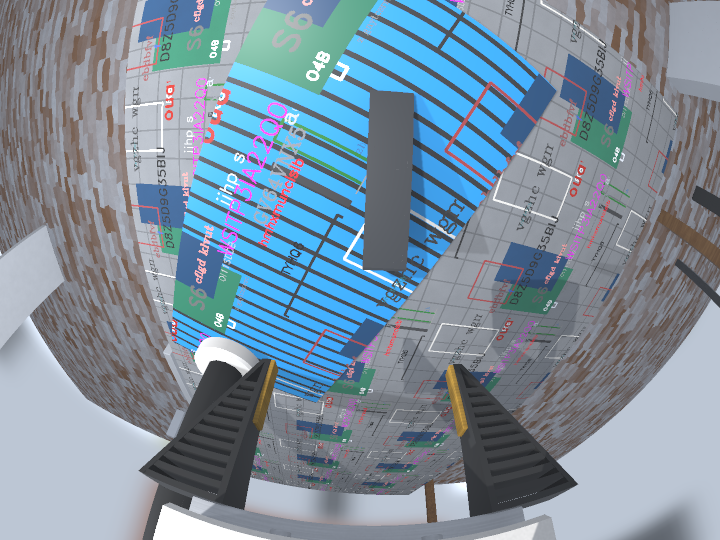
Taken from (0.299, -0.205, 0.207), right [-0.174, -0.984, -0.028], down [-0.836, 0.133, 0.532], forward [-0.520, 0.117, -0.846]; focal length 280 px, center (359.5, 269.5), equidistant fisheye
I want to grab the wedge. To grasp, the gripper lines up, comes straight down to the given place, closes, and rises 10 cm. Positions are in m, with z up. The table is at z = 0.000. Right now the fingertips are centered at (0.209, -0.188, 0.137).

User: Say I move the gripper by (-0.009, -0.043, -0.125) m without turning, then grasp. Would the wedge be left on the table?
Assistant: Yes

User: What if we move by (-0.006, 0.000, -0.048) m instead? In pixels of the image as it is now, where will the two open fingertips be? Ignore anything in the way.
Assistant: (302, 304) and (429, 307)

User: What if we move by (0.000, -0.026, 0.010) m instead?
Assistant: (336, 382) and (513, 377)
